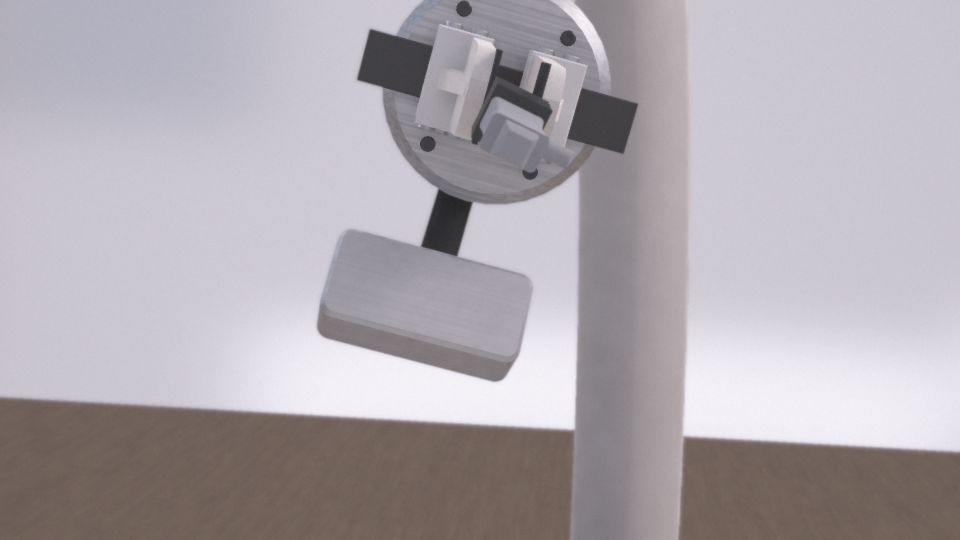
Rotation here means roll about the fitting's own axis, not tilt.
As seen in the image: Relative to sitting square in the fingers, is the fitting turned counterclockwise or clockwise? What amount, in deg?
11 degrees clockwise
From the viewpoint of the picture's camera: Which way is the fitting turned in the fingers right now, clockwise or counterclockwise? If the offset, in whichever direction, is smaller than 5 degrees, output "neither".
clockwise
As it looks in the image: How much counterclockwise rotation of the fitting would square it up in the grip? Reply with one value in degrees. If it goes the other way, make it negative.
11
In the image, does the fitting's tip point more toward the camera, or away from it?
toward
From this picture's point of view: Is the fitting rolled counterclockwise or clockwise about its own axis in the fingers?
clockwise
